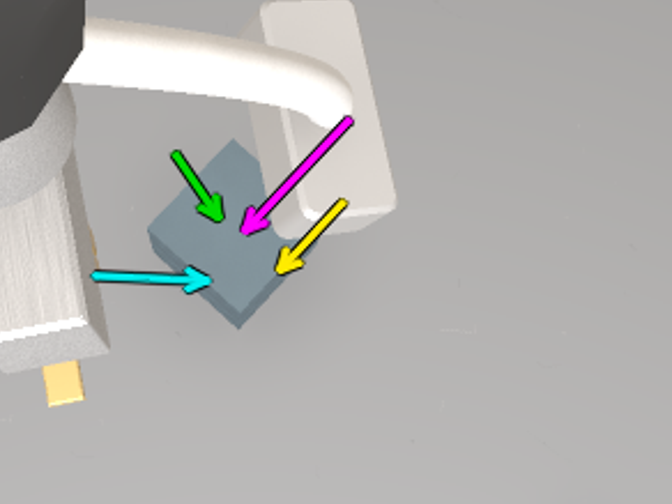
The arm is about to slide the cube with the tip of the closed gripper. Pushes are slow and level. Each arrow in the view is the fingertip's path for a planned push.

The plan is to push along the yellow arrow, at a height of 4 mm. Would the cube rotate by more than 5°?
Yes.
